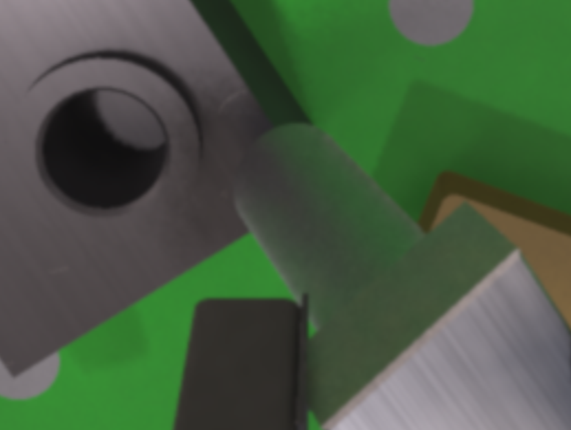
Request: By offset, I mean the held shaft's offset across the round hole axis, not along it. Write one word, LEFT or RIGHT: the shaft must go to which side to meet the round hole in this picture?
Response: LEFT

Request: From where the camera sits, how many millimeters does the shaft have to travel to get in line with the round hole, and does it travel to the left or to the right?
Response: 25.7 mm, to the left

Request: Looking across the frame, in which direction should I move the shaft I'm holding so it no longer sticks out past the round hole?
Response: To the left.

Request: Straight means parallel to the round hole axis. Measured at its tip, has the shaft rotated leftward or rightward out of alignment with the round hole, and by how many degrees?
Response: Leftward, 20°

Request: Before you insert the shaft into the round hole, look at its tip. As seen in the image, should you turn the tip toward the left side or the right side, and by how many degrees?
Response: The right side, 20 degrees
